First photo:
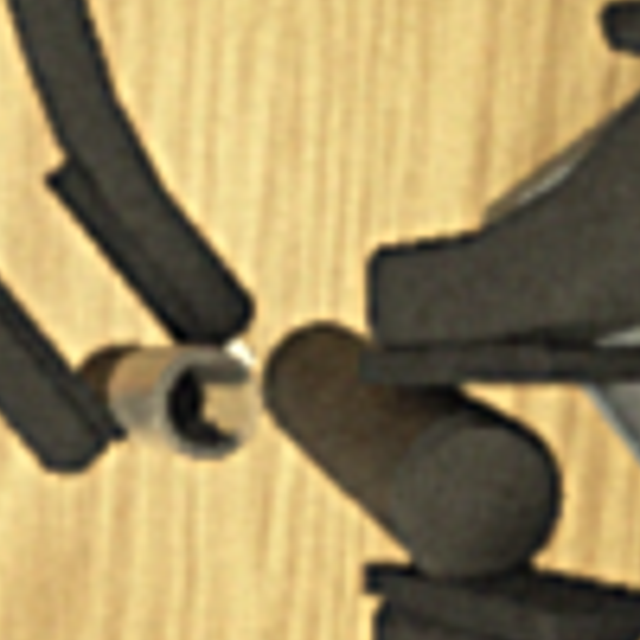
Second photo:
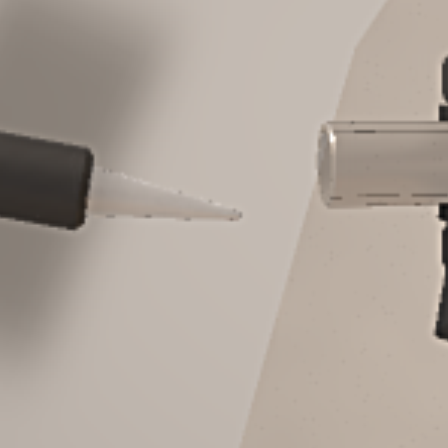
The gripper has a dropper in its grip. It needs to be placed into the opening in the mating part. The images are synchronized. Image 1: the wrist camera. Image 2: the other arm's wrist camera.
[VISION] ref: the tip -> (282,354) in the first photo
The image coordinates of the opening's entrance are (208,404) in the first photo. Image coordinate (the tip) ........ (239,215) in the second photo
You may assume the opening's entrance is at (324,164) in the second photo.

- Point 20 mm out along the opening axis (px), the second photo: (177,166)
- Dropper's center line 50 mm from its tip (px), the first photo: (394,437)
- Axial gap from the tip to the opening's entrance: 11.9 mm
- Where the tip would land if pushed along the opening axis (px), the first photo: (247,352)
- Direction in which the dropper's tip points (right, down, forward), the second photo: [0.94, 0.18, 0.30]
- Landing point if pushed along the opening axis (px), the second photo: (326,213)
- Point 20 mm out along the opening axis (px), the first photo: (266,412)
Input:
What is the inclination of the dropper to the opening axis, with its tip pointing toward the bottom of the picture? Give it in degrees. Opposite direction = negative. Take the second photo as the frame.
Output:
10
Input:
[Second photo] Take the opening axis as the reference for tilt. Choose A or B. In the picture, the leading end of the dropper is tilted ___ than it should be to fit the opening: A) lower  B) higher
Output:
A
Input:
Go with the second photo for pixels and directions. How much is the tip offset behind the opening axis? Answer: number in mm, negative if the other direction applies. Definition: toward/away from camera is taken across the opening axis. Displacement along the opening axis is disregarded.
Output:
-0.8
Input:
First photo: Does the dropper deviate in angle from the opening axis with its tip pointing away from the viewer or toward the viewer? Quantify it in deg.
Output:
Away, 8 deg
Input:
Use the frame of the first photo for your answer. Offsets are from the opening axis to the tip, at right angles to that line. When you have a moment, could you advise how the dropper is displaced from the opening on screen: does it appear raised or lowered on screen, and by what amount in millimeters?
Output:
Raised, 5.7 mm
